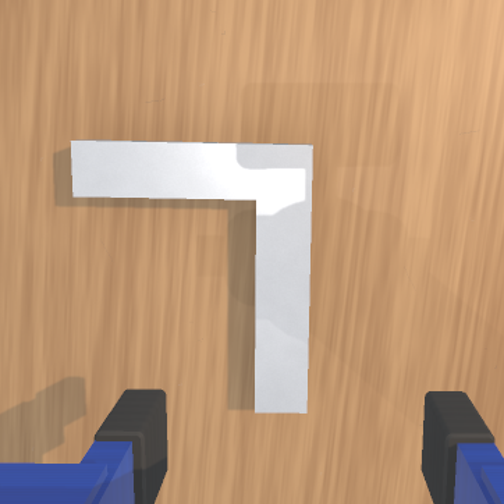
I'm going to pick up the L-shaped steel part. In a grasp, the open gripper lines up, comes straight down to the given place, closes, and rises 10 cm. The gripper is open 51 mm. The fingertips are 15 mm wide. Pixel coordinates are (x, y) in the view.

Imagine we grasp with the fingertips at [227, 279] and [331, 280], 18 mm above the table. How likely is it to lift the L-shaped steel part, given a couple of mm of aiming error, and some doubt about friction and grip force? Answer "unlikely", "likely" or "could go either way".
could go either way
